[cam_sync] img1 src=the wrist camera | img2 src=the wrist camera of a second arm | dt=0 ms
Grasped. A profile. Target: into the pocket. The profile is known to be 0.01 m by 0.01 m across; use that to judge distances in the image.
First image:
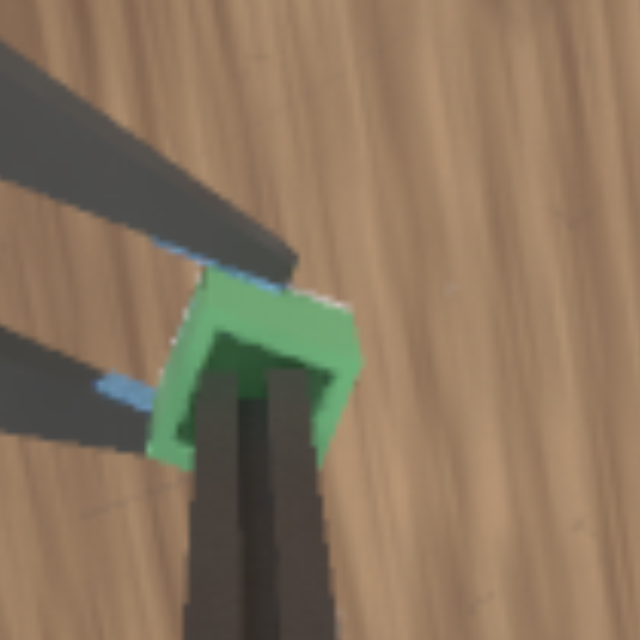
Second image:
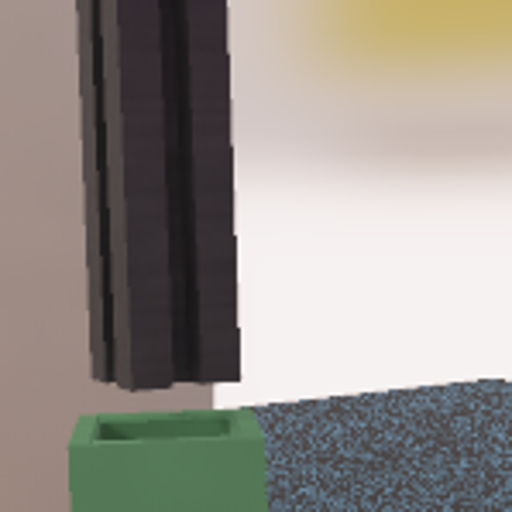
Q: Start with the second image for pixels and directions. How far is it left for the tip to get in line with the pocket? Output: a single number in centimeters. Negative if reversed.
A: 0.01

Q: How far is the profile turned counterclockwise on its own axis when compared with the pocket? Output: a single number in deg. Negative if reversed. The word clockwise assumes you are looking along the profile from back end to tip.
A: 23

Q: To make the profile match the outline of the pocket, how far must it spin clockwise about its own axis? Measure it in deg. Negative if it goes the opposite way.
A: 23

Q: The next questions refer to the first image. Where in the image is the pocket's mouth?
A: [254, 409]

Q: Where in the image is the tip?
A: [253, 421]

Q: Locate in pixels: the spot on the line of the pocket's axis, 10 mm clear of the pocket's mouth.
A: [255, 438]

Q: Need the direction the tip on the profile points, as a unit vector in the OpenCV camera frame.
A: [0.01, -0.21, 0.98]

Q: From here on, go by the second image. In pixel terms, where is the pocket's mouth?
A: [165, 425]

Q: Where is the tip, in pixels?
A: [164, 380]

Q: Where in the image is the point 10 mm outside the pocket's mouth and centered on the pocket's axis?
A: [161, 311]

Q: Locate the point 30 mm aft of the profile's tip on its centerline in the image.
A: [151, 36]

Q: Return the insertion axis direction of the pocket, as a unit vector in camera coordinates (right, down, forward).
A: [0.04, 1.00, 0.02]

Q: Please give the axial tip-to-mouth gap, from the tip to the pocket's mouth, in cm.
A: 0.40 cm

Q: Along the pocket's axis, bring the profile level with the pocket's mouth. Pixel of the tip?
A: [166, 425]

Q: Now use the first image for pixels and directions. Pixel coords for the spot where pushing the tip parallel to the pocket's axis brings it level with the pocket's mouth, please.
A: [253, 409]
